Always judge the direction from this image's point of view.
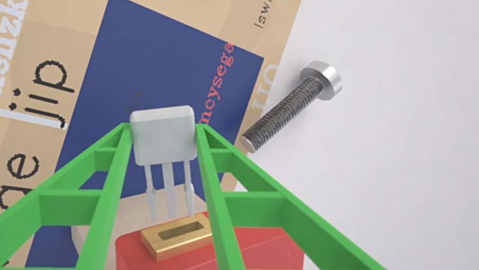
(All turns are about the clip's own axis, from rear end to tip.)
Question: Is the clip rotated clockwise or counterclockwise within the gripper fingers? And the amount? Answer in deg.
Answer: Counterclockwise, 3.9°
